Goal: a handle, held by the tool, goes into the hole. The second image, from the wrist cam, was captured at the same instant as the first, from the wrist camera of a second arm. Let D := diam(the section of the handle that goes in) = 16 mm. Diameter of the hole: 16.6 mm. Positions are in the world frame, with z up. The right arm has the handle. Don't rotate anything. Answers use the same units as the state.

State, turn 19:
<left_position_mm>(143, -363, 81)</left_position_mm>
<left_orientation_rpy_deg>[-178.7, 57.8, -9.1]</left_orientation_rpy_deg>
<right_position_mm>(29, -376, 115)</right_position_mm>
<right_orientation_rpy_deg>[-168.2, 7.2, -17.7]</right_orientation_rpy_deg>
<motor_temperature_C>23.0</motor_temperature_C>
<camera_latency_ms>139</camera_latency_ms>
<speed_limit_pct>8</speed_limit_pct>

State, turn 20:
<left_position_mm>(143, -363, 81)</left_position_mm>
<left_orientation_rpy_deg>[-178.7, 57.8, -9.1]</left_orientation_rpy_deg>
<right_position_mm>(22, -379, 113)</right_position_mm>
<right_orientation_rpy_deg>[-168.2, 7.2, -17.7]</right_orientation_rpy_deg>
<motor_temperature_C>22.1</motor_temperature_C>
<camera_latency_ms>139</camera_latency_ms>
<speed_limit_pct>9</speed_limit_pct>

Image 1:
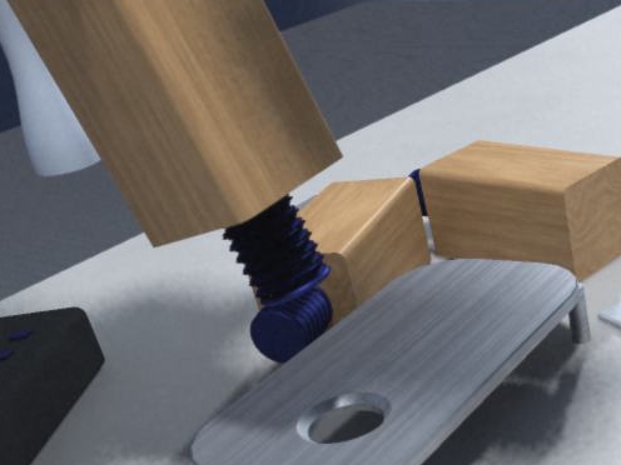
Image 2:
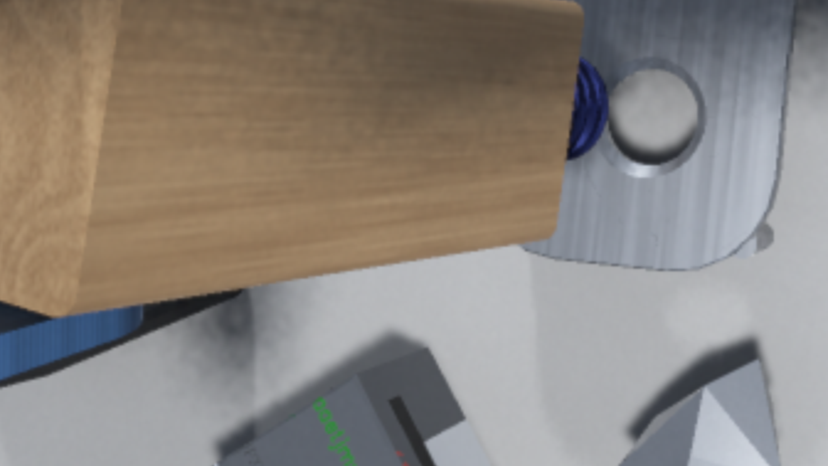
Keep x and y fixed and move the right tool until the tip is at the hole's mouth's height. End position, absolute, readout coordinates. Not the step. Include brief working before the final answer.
Now at (22, -379, 113)
Move by (0, 0, -30)
x: 22 + 0 = 22
y: -379 + 0 = -379
z: 113 - 30 = 83
Answer: (22, -379, 83)
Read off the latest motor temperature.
22.1 C
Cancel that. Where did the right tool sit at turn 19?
(29, -376, 115)
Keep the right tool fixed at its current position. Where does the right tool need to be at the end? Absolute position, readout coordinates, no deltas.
(22, -379, 113)
